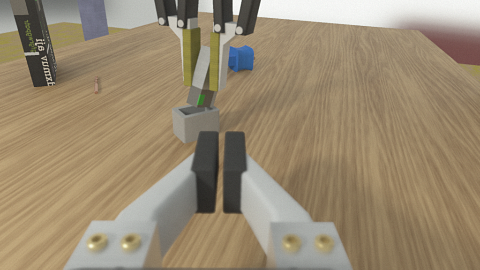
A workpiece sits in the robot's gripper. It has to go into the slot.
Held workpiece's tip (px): (199, 105)
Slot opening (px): (195, 109)
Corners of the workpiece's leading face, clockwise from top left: (186, 102), (202, 102), (213, 107), (196, 107)
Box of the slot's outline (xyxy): [177, 103, 213, 115]
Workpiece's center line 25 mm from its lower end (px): (208, 73)
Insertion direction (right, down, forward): [-0.04, 0.88, 0.47]
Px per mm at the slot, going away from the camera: 0.5
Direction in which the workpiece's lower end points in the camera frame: [-0.30, 0.92, 0.27]
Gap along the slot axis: 0.42 cm
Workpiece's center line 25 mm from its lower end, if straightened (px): (199, 73)
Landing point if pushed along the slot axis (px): (200, 110)
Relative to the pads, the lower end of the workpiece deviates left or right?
Left
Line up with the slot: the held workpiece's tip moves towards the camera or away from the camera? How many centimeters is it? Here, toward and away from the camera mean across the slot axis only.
Away, 0.19 cm
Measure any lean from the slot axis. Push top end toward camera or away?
toward
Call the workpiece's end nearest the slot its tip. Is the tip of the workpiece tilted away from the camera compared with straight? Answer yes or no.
no
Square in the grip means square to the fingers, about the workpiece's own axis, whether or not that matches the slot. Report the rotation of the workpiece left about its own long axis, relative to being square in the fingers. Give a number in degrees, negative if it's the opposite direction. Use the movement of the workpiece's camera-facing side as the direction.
10
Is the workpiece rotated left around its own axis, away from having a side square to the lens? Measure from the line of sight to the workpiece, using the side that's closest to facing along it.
Yes
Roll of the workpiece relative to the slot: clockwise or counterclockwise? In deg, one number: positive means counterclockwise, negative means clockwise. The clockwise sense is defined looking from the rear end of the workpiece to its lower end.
22
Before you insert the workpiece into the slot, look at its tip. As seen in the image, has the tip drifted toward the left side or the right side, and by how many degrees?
The left side, 16 degrees
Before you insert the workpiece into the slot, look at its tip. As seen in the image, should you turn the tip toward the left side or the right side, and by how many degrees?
The right side, 16 degrees
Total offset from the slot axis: 0.38 cm
